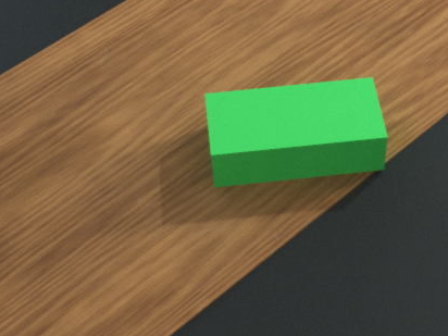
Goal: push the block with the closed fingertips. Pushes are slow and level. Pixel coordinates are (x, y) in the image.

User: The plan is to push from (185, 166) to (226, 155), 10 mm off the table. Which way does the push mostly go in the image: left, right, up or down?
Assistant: right

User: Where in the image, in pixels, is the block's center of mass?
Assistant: (294, 131)

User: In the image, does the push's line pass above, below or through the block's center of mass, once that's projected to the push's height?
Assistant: Through it

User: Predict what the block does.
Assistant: It slides along with almost no turn.
